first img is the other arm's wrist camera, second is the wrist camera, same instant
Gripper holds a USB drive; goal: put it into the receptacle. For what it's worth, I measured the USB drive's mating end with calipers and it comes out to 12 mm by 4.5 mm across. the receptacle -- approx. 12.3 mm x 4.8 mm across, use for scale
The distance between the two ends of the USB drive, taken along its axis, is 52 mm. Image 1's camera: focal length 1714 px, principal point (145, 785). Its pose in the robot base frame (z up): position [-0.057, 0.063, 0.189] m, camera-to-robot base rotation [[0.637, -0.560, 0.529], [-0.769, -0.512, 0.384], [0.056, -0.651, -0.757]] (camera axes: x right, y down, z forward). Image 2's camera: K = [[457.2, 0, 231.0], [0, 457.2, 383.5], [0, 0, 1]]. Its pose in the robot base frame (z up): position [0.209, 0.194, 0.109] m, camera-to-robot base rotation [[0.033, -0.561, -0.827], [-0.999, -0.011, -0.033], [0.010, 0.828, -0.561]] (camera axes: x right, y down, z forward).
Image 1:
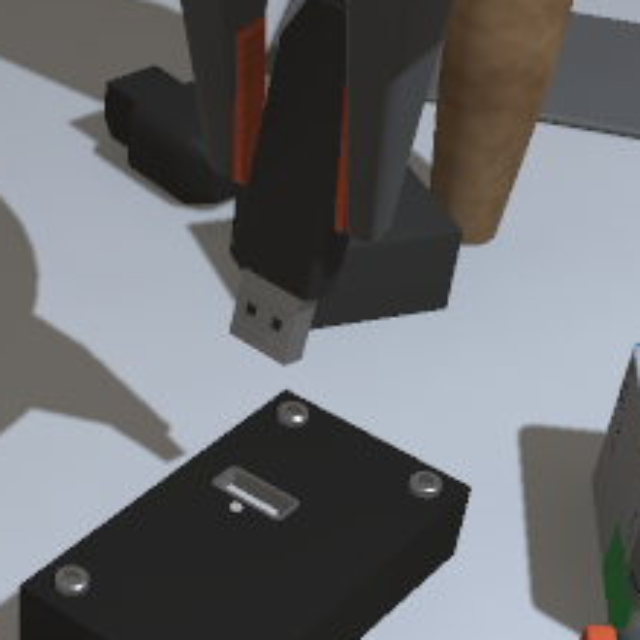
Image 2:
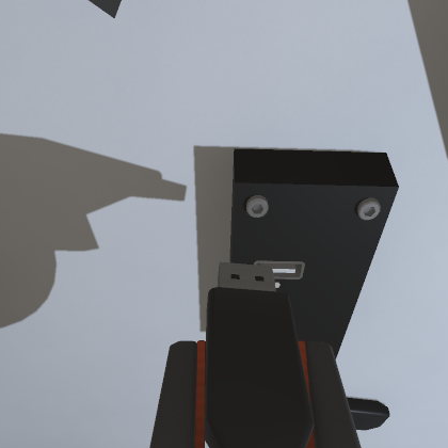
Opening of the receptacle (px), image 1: (255, 492)
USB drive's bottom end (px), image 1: (264, 346)
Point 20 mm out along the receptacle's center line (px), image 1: (269, 388)
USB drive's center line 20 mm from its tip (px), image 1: (294, 226)
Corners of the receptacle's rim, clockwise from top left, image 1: (216, 482), (234, 468), (295, 503), (277, 517)
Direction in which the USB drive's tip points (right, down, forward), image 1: [-0.18, 0.73, 0.66]
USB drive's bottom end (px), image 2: (244, 272)
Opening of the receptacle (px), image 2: (278, 270)
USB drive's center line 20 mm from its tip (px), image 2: (249, 327)
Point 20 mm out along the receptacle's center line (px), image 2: (283, 326)
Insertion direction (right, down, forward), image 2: [-0.01, -0.83, 0.56]
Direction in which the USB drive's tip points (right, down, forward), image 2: [-0.03, -0.72, 0.70]
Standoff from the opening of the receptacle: 15.7 mm
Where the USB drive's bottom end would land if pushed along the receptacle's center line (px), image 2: (243, 228)
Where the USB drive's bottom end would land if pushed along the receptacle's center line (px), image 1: (254, 427)
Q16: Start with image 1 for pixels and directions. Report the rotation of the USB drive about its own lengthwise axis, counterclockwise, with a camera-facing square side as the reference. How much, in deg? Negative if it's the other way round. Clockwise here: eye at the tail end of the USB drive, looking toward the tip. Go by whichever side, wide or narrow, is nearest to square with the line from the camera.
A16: -34
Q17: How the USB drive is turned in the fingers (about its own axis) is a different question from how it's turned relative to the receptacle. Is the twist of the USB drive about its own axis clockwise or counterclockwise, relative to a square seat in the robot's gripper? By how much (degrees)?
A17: Clockwise, 5°
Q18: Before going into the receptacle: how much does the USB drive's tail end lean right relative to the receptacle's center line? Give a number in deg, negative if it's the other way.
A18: 6
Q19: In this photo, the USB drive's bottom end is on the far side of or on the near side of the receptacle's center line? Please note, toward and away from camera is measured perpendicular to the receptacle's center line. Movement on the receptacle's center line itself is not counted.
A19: Far side
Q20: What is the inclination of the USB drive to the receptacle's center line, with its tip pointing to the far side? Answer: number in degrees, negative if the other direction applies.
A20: -8
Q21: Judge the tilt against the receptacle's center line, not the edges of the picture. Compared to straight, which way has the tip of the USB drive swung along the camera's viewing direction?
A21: Toward the camera
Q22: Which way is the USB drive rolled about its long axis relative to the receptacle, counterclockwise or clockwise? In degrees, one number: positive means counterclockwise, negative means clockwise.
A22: -5
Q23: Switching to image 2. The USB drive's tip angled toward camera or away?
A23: away
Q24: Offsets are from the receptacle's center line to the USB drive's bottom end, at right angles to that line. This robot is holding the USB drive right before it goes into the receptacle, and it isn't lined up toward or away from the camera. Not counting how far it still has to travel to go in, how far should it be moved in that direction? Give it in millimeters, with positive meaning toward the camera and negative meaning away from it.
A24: -14.6 mm
